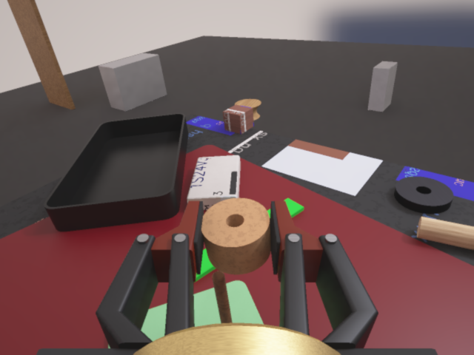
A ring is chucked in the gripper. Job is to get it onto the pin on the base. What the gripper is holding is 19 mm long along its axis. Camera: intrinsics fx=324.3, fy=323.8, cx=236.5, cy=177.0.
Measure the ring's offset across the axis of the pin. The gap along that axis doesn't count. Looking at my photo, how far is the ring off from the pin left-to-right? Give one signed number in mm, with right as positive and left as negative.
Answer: +13.0 mm
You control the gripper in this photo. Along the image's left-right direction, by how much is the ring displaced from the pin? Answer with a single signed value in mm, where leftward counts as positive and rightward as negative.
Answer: -13.0 mm
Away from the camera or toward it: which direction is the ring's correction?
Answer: Away from the camera.
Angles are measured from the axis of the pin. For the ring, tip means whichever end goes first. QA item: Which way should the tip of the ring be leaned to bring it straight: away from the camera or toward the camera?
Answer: The tip should be leaned 4° toward the camera.
